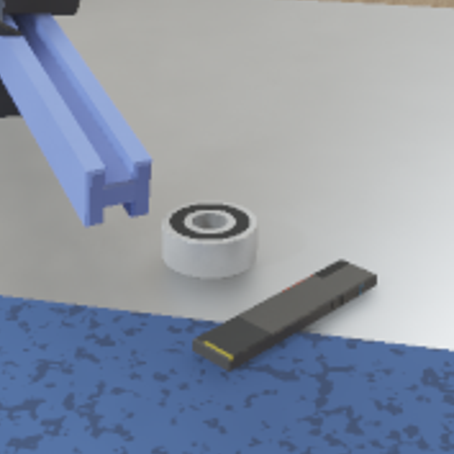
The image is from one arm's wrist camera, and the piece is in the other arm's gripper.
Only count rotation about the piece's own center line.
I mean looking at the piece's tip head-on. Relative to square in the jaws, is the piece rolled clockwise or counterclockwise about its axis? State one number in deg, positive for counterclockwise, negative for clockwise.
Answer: 10
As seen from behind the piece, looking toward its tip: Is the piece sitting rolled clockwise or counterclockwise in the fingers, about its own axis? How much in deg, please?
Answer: 10 degrees clockwise
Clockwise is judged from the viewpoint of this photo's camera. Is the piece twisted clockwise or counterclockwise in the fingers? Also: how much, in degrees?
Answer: 10 degrees counterclockwise
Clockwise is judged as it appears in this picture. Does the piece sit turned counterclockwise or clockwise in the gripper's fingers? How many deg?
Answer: 10 degrees counterclockwise
